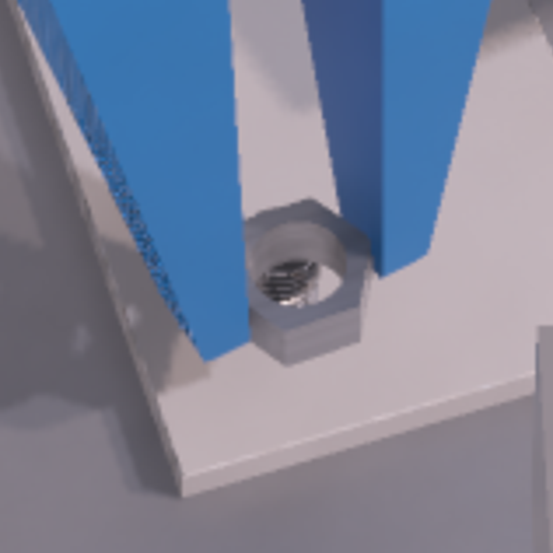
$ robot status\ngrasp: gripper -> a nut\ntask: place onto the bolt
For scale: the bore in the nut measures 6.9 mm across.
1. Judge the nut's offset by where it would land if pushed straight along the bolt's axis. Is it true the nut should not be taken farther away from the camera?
No

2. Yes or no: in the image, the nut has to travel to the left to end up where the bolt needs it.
Yes
